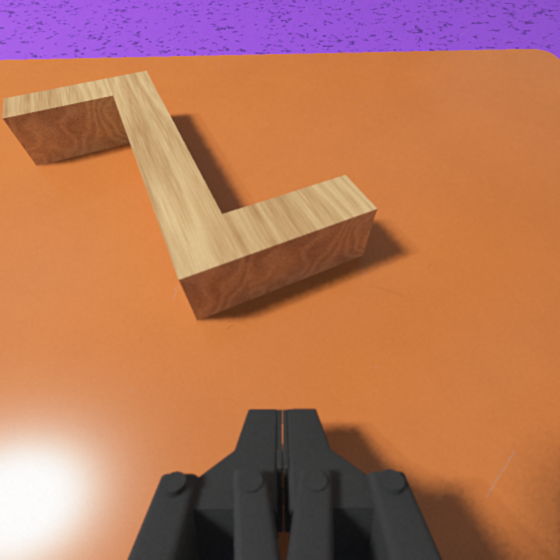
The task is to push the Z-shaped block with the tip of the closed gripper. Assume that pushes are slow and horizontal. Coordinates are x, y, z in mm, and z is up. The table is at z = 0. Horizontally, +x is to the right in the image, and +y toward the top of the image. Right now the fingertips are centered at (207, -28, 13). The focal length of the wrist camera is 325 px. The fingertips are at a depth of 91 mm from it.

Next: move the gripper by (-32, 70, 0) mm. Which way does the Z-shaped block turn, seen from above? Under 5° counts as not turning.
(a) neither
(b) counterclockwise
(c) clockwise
a

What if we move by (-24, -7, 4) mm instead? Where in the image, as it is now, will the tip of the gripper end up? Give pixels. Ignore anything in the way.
(189, 467)

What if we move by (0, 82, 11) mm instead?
(281, 206)

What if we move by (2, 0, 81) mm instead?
(307, 245)
